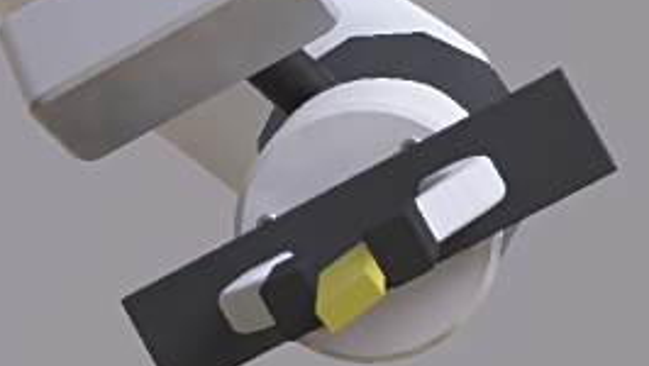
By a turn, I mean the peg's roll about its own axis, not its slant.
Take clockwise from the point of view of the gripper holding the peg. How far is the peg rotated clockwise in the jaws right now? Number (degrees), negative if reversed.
+9
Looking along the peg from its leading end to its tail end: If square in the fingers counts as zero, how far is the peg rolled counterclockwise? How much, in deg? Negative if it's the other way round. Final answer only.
+9
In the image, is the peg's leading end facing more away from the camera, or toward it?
Toward
